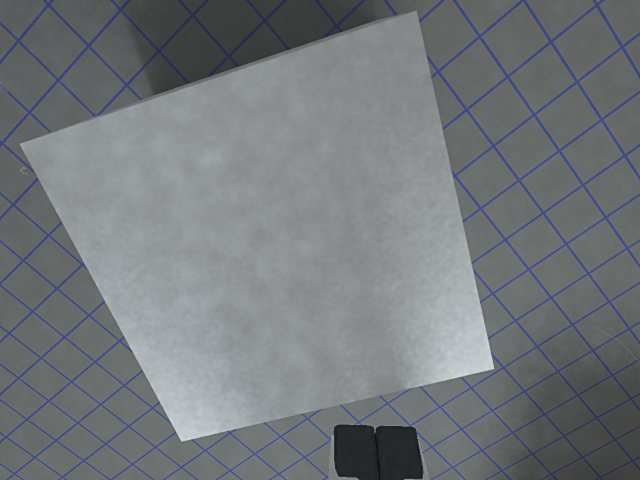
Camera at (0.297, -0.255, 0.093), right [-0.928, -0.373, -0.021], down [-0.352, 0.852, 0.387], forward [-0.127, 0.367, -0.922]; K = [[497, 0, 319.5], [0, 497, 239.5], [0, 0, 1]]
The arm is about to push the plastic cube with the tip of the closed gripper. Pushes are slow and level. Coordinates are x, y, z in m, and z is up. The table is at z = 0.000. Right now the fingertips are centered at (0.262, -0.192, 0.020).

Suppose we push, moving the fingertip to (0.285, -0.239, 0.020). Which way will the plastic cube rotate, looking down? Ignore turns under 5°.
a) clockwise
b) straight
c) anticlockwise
c

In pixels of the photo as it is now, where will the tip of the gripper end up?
(366, 174)

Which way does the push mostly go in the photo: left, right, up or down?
up

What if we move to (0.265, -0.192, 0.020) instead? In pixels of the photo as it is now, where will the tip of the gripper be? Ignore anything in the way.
(359, 434)
